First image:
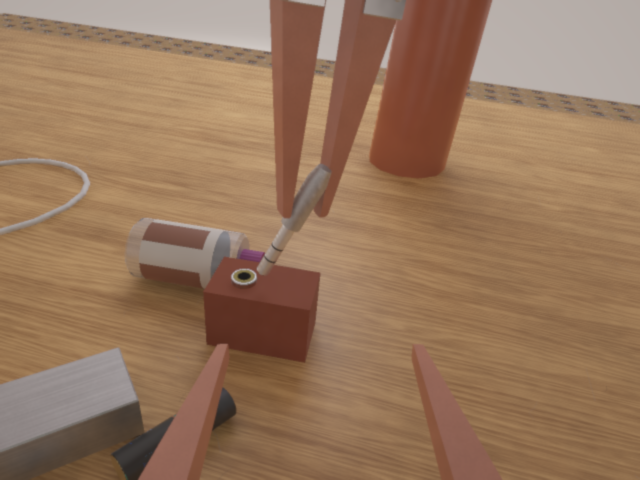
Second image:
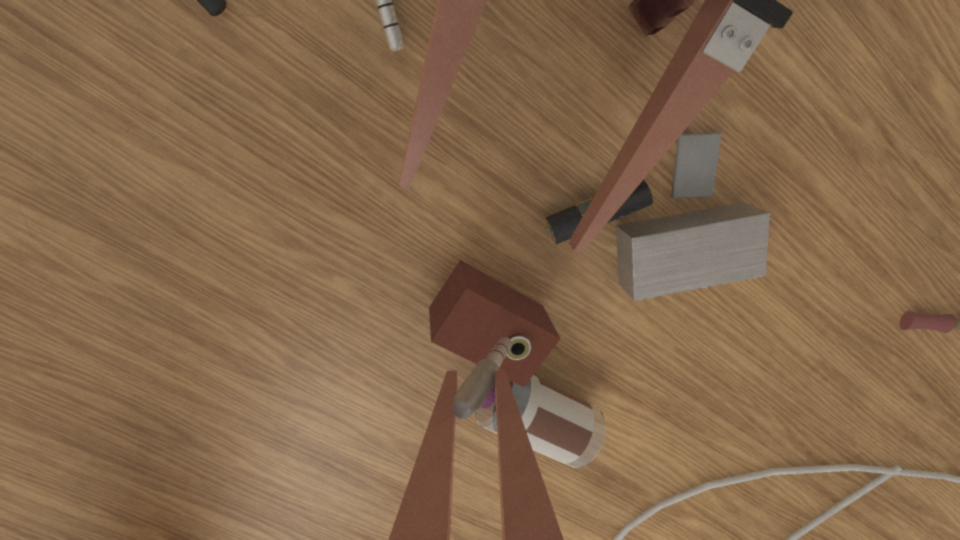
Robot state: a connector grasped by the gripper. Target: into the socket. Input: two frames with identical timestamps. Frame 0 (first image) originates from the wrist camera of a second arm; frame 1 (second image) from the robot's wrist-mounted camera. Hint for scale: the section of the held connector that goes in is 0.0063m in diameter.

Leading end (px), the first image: (262, 272)
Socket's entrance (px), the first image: (244, 276)
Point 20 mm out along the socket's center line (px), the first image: (244, 242)
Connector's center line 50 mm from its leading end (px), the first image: (311, 190)
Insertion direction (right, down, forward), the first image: [-0.08, 0.84, 0.54]
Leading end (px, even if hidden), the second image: (505, 342)
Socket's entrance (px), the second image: (517, 348)
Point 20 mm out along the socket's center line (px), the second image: (526, 373)
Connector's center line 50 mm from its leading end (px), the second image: (472, 394)
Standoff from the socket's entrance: 6.0 mm
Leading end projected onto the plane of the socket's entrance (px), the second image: (503, 336)
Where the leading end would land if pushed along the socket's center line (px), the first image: (261, 282)
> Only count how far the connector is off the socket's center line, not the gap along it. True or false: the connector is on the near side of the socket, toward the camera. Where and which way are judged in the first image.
True
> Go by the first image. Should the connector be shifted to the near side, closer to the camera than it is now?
No
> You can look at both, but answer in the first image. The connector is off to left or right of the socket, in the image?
Right
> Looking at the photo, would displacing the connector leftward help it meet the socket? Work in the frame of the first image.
Yes
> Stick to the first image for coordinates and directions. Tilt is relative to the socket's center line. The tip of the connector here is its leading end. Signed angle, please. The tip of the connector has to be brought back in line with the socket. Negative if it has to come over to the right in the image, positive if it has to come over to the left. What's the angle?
-25°
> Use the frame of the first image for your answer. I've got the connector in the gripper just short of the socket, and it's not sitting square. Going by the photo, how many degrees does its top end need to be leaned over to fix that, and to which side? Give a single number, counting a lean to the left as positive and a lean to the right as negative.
25°
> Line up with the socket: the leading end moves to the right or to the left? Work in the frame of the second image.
Right
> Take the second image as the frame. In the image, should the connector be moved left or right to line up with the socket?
Right
